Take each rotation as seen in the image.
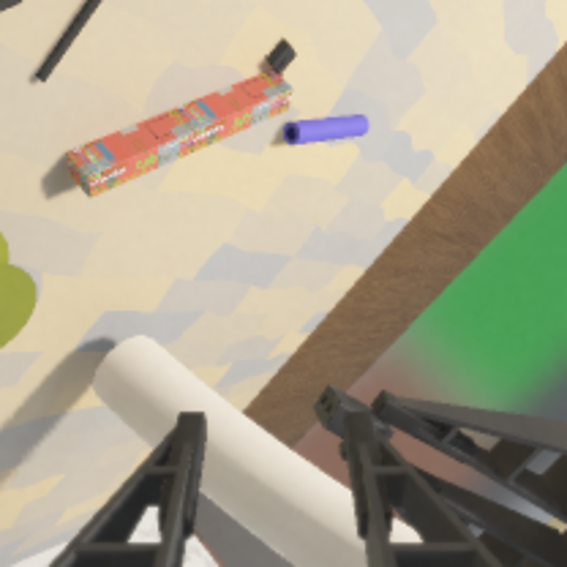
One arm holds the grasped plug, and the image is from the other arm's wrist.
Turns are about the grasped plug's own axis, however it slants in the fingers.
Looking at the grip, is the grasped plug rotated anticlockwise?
Yes
